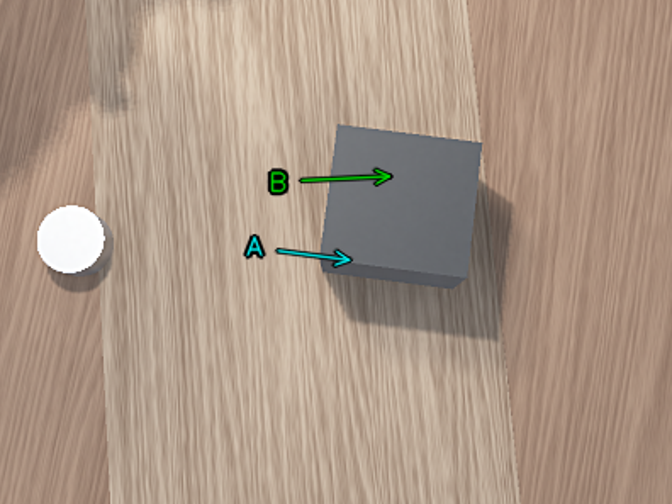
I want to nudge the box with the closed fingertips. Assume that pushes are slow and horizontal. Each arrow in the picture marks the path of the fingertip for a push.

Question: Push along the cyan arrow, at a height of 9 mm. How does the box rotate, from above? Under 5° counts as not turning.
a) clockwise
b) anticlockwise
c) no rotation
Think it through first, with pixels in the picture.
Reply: The push goes from (278, 250) to (349, 260).
In the picture, it goes mostly right.
The center of mass is at (397, 211). Projected to the push's height, it's at (395, 218).
The push's line passes below the center of mass.
Pushing right, below the center of mass, turns it counterclockwise.
Answer: b
